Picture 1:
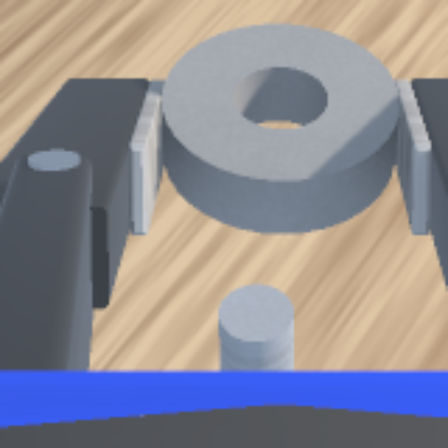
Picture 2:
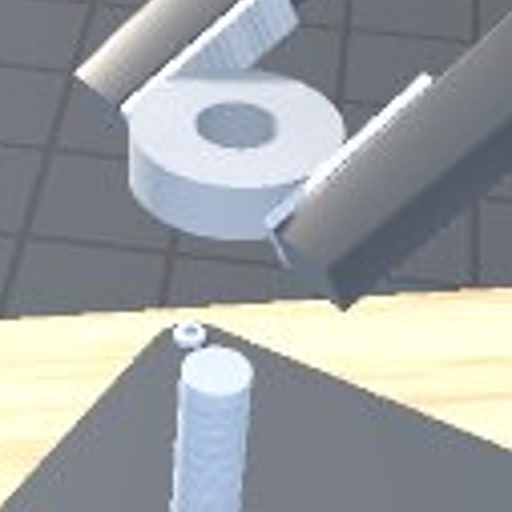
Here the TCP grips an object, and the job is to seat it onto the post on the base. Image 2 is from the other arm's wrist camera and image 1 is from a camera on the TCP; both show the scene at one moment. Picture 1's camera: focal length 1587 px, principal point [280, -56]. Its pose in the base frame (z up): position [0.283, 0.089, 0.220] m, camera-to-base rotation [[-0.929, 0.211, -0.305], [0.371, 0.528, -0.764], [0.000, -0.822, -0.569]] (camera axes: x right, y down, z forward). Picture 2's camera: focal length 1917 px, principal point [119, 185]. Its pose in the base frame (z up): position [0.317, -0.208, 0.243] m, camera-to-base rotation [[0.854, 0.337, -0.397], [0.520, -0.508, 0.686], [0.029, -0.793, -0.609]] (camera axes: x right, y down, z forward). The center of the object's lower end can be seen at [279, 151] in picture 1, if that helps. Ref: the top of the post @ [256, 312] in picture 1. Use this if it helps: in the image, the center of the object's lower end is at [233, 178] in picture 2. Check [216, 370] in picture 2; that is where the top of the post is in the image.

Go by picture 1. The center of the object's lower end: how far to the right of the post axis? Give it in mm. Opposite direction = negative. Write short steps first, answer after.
Lower end at [279, 151], post at [256, 312]
Gap along the axis ≈ 29.3 mm
Pushed straight on, it lands at [279, 329]
Its miss has a component of 22.8 px to the right
Scale that way ≈ 8.05 px/mm
Offset = 22.8 / 8.05 = 2.8 mm
So: 2.8

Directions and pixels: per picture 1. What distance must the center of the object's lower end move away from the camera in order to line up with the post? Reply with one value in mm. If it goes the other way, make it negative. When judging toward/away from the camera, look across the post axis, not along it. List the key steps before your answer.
Picture 1: lower end at [279, 151], post at [256, 312]
Picture 2: lower end at [233, 178], post at [216, 370]
Let g be the gap along the axis, d the offset away from picture 1's camera, and s the offset to the right in picture 1
s ≈ 2.8 mm
In picture 1 it looks 17.6 mm out along the axis: 0.67 g + 0.74 d - 0.01 s = 17.6
In picture 2 it looks 24.1 mm out along the axis: 0.73 g - 0.46 d + 0.5 s = 24.1
Solving: g = 29.4 mm, d = -2.8 mm
So: 2.8
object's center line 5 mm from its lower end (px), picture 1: [280, 118]
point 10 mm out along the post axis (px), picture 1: [255, 255]
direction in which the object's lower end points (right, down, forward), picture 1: [-0.03, 0.82, 0.58]
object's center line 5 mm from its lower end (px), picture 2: [235, 145]
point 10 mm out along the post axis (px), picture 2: [221, 314]
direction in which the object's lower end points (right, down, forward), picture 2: [-0.02, 0.81, 0.59]
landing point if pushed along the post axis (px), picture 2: [218, 350]

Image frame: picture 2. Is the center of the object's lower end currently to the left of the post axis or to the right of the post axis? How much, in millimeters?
0.1 mm right

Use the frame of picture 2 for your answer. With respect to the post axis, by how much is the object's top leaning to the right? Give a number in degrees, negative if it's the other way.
-1
